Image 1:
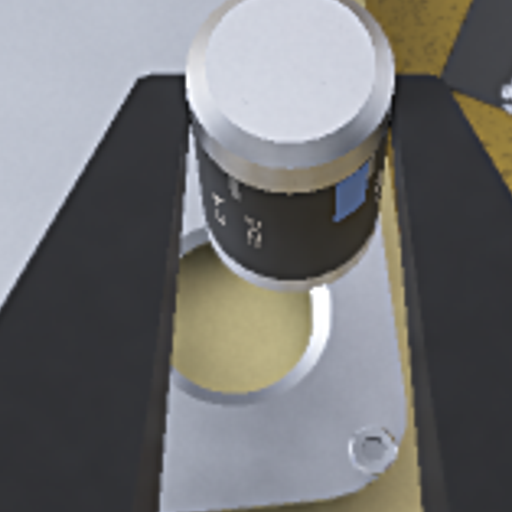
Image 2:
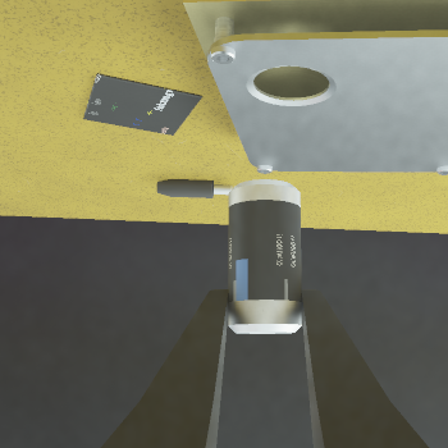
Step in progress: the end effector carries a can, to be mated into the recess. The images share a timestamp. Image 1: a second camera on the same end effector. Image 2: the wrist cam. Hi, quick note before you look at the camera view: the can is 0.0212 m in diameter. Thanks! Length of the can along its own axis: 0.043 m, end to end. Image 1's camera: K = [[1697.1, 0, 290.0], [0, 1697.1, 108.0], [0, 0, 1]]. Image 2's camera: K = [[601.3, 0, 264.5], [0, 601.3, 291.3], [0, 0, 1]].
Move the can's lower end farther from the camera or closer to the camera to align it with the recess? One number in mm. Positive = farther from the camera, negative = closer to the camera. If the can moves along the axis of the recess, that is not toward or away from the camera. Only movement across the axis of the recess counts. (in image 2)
-3.0
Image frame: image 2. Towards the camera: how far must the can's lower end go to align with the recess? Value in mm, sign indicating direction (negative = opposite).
3.0
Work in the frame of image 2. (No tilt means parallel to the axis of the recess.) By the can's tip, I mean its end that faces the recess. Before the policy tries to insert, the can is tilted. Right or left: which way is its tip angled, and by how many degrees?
Left, 3 degrees
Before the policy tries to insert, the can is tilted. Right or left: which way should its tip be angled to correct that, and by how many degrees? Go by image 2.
Right, 3 degrees
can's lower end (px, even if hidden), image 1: [291, 215]
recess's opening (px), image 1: [234, 311]
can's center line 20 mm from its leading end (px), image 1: [291, 152]
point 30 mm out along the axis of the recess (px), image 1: [237, 237]
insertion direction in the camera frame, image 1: [-0.04, 0.41, 0.91]
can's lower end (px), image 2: [264, 187]
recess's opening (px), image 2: [291, 87]
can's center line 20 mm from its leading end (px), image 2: [264, 254]
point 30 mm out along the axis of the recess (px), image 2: [287, 186]
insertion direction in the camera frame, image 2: [0.04, -0.99, 0.11]
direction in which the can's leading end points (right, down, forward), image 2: [0.00, -0.99, 0.11]
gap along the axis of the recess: 29.9 mm
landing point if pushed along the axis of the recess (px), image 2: [268, 91]
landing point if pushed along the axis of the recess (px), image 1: [282, 291]
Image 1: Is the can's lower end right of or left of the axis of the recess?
right
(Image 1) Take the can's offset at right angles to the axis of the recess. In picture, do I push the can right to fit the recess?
No
